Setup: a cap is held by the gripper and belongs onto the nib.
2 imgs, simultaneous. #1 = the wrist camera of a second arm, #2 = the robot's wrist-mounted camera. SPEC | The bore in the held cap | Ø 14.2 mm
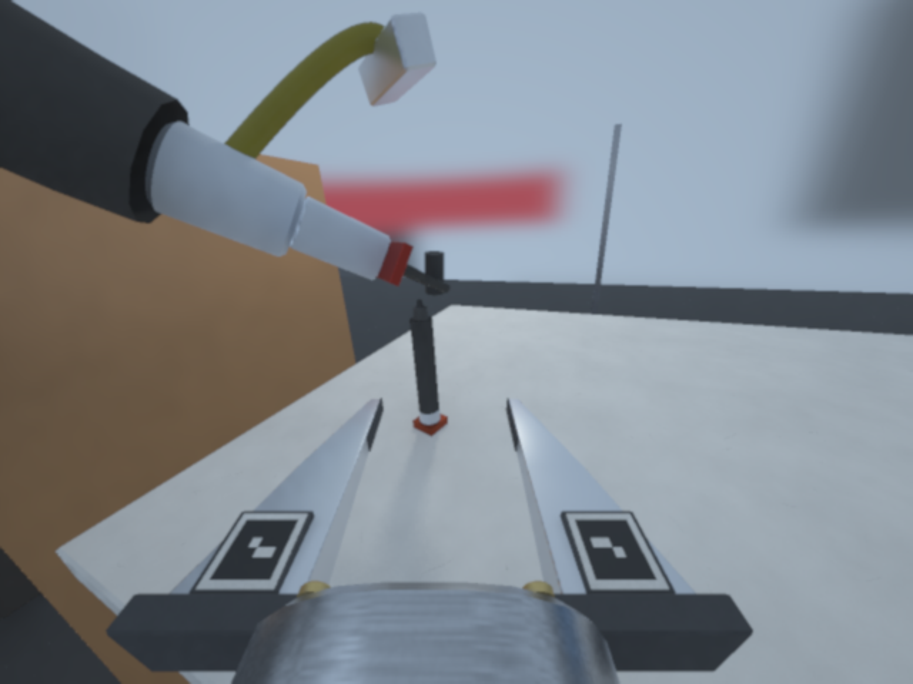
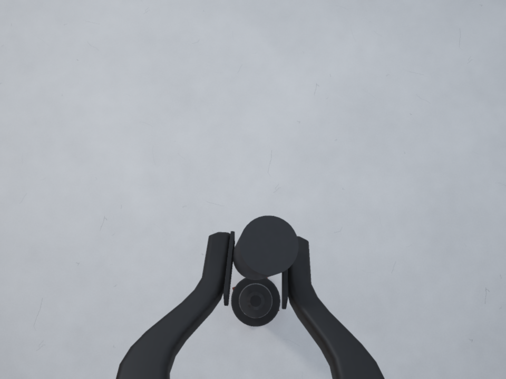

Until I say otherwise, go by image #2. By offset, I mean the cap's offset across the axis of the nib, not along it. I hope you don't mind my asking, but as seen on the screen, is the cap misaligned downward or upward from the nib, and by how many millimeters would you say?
Upward, 15.0 mm

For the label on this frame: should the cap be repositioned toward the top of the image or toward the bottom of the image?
Bottom

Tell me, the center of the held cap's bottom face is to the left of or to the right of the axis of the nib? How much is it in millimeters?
0.1 mm left

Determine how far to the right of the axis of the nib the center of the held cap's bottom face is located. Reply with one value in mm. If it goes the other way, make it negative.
-0.1

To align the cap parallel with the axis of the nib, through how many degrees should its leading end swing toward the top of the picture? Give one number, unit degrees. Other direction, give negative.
0

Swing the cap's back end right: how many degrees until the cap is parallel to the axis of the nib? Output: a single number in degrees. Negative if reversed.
-7

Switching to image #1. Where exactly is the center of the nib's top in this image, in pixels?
[419, 300]

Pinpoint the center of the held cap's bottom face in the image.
[434, 292]

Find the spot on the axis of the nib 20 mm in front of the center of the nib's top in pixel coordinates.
[417, 275]

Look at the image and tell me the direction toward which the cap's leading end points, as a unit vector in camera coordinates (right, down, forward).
[-0.02, 0.89, 0.46]

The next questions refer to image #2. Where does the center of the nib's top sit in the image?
[255, 301]

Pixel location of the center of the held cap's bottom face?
[255, 256]

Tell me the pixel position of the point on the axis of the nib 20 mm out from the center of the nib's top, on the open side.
[255, 301]

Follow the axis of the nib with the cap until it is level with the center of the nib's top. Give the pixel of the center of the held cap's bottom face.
[255, 257]

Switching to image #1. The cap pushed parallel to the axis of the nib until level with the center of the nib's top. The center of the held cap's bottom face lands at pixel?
[435, 297]

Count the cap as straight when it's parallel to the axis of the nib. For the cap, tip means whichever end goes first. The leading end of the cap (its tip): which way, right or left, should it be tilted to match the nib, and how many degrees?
Right, 3°

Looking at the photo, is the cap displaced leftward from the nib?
No

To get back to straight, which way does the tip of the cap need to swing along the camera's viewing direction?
Toward the camera

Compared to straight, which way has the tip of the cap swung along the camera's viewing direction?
Away from the camera
